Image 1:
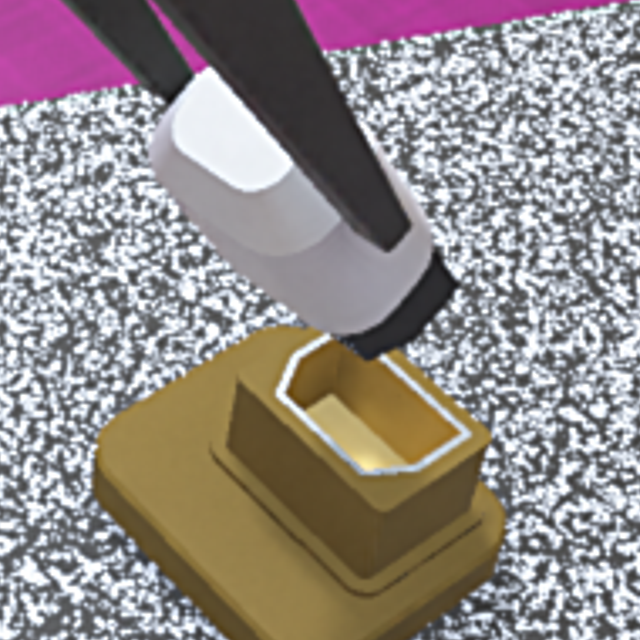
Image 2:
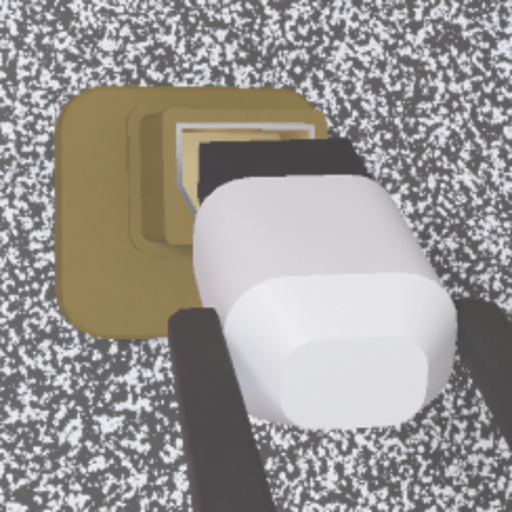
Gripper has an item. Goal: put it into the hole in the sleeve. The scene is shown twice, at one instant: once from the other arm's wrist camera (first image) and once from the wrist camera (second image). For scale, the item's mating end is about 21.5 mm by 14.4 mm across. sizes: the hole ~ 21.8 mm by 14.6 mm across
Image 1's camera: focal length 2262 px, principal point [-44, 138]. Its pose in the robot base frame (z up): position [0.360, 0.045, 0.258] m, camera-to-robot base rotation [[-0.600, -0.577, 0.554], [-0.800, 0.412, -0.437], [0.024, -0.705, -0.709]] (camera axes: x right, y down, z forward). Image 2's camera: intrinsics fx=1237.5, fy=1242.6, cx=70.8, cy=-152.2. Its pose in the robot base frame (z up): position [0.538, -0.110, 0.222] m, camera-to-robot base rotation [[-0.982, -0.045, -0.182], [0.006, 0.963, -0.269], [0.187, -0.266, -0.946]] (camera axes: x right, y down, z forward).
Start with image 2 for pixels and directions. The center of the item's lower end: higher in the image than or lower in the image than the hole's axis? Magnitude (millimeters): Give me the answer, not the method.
Lower, 1 mm
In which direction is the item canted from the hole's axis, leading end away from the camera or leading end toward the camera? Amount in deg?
Away, 8.3°
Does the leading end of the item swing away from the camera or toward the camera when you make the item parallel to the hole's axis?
Toward
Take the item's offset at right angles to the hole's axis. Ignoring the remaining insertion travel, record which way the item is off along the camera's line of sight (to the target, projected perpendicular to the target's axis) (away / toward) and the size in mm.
Toward, 4 mm
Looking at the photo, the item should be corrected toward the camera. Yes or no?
No
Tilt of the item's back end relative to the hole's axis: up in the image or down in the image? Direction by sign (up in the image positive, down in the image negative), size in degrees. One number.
-29.8
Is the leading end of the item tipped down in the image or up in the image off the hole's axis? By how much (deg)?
Up, 29.8°
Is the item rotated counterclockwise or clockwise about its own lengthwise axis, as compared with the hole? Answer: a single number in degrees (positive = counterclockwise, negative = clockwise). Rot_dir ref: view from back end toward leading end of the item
3.4
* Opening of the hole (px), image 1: [363, 405]
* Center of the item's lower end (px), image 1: [360, 287]
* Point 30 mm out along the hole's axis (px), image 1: [401, 252]
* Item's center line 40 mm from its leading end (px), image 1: [249, 139]
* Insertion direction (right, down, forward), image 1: [-0.02, 0.71, 0.71]
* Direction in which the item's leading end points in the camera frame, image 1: [0.45, 0.46, 0.77]
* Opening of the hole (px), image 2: [247, 175]
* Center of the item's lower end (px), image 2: [271, 184]
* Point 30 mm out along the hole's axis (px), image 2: [317, 172]
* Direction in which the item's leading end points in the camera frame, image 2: [-0.06, -0.25, 0.97]
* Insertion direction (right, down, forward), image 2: [-0.19, 0.27, 0.95]
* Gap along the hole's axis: 21 mm
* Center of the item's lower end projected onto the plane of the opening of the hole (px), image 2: [226, 186]
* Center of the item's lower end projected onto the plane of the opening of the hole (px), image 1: [335, 393]
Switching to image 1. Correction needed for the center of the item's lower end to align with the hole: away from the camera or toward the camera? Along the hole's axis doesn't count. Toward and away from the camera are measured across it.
Toward
